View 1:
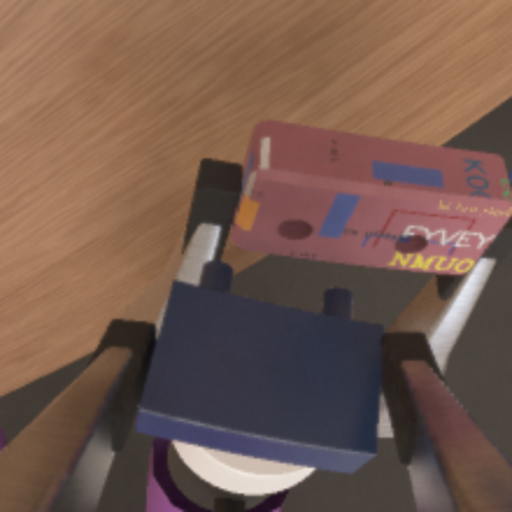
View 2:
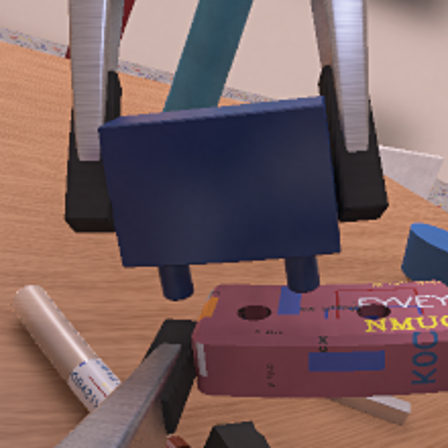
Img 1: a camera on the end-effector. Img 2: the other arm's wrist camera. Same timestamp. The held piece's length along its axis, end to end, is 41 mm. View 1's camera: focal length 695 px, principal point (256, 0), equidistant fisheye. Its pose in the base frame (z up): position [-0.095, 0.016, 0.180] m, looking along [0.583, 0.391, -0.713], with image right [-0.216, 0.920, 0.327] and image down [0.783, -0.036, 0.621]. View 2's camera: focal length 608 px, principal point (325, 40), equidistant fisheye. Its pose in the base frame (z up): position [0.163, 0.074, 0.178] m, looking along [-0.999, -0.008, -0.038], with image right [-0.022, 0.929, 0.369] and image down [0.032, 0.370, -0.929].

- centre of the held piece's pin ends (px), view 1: (279, 281)
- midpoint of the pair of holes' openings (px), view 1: (354, 237)
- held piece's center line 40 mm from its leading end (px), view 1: (252, 443)
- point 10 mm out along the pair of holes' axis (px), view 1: (355, 274)
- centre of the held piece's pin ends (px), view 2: (240, 292)
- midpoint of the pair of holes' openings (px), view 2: (313, 312)
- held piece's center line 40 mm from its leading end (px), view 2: (213, 115)
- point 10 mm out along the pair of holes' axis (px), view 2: (312, 275)
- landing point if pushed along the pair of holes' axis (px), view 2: (243, 328)
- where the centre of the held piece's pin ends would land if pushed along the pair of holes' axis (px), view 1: (280, 247)
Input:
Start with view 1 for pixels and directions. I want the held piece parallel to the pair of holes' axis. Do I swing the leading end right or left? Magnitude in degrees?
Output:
left, 5.3°
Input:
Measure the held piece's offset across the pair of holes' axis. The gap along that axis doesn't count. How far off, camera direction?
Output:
3.8 mm too far from the camera.
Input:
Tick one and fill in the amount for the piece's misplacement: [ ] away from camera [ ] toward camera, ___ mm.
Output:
Away from camera, 3.8 mm
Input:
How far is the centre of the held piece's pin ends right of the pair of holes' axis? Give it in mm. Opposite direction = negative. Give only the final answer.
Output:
-17.3
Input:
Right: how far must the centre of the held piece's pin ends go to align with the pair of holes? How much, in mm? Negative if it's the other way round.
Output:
17.3
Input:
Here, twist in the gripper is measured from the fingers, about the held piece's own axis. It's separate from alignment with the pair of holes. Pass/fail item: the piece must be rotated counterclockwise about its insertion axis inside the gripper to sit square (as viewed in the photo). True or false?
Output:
True
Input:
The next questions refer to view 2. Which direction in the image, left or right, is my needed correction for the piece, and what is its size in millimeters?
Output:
Right, 16.4 mm
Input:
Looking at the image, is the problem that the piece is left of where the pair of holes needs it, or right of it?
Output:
It's left of it.
